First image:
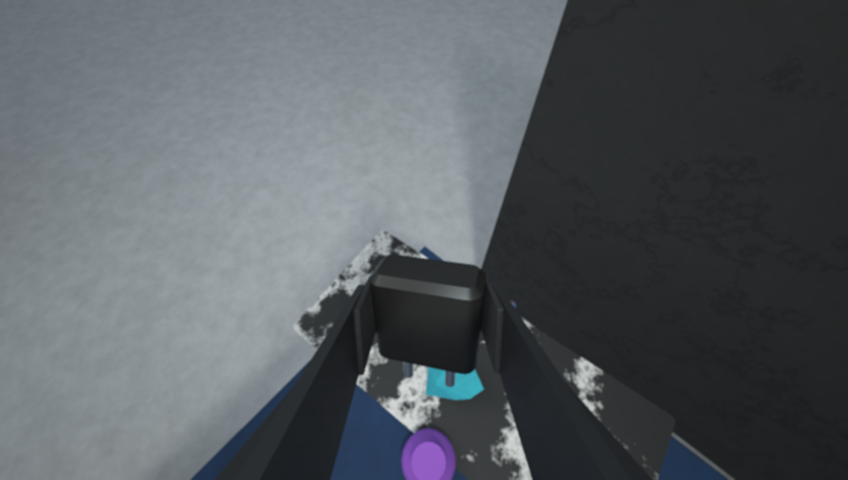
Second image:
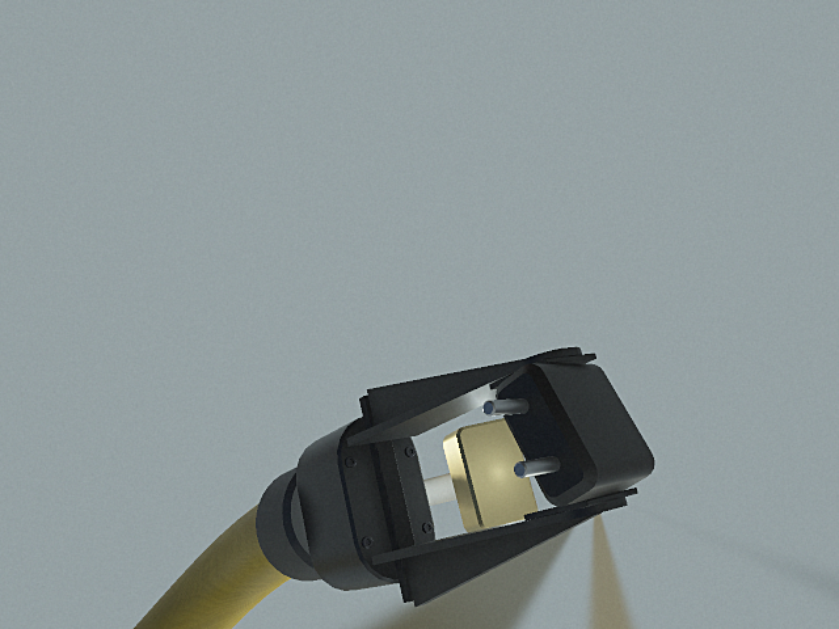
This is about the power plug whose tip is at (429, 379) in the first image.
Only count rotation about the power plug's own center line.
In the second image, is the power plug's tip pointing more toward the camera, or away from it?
toward

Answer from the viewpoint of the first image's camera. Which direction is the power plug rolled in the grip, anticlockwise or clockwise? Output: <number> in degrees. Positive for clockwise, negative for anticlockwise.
+15

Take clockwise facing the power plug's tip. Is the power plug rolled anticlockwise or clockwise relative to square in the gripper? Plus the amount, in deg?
anticlockwise, 15 deg

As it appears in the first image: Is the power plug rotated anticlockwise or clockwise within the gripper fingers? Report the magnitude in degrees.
clockwise, 15 deg

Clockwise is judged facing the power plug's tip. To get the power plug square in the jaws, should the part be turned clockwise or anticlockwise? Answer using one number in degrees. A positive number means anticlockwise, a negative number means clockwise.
-15
